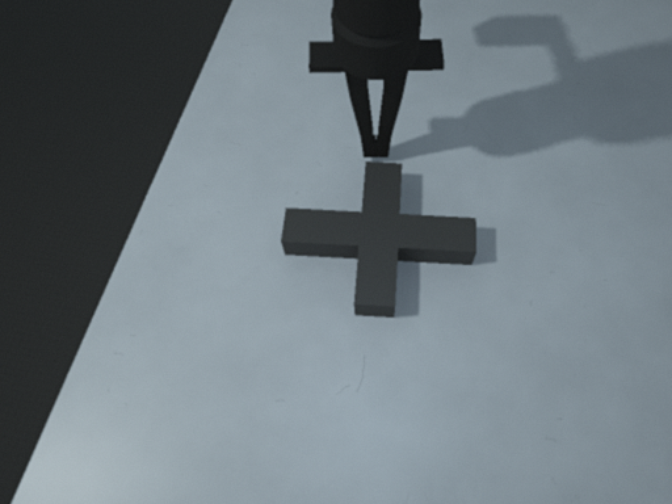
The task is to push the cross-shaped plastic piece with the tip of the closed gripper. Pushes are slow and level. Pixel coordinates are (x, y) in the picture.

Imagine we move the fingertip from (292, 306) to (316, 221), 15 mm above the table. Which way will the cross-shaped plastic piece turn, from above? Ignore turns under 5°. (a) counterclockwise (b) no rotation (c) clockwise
c
